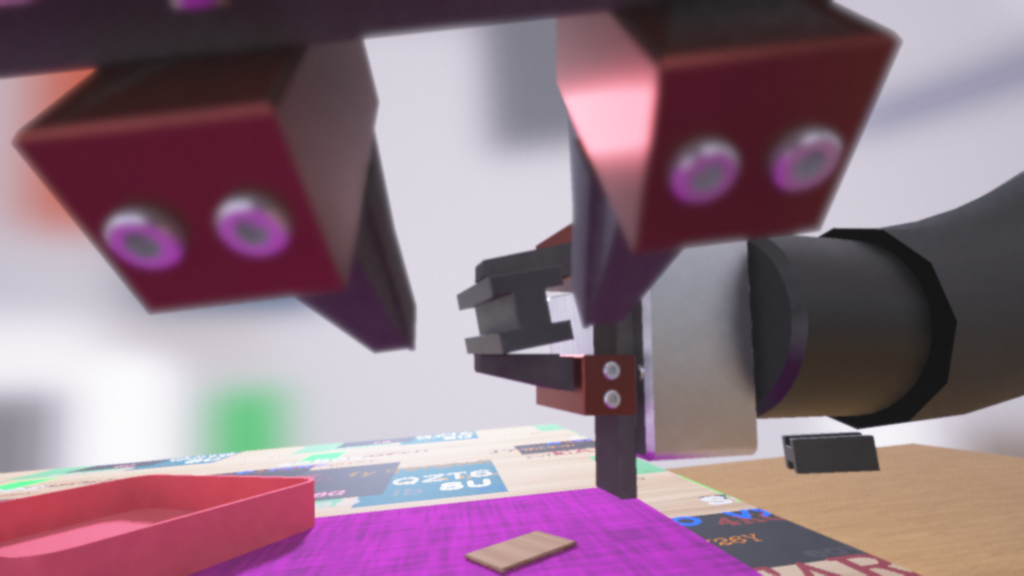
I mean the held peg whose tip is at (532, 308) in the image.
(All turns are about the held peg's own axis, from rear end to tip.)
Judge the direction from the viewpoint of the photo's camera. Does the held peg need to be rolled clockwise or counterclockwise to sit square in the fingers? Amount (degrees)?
12 degrees clockwise
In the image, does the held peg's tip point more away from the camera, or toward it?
toward
